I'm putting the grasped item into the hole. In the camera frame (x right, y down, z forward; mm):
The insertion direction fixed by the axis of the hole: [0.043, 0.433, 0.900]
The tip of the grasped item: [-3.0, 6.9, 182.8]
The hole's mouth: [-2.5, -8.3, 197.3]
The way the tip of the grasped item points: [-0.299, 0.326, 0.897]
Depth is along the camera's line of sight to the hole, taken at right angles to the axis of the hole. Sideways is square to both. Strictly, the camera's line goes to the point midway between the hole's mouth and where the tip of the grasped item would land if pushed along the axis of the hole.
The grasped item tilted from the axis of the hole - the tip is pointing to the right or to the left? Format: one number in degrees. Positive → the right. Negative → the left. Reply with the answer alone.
-19
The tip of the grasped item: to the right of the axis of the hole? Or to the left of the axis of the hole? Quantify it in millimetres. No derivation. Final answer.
left, 3 mm
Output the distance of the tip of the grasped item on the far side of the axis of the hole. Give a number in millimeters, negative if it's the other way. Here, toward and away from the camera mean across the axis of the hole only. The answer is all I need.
-20
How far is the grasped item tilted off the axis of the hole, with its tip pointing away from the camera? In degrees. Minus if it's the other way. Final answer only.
8
